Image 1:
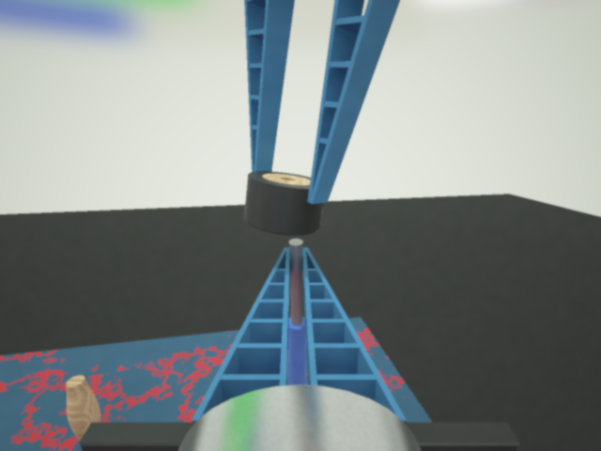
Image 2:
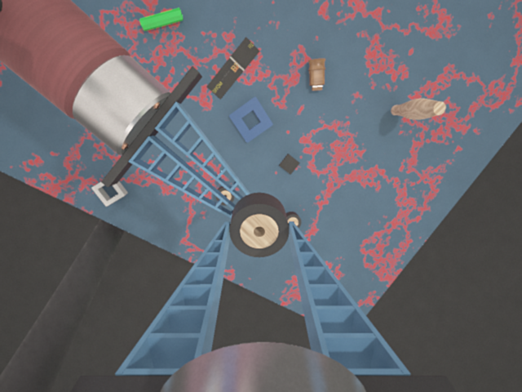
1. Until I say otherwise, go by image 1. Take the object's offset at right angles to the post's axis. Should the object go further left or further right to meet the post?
right

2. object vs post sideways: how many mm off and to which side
6.5 mm, left

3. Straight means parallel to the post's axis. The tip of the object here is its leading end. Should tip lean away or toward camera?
away

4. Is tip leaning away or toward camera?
toward

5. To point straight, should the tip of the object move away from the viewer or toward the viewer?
away

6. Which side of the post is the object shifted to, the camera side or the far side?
The camera side, 2.0 mm.

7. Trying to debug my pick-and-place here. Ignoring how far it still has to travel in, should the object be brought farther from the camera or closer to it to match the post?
Farther

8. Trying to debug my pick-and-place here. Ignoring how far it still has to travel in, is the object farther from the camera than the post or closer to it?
Closer

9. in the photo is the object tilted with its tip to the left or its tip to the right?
left

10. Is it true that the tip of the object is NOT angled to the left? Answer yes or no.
no

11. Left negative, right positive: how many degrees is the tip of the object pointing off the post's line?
-8.8°
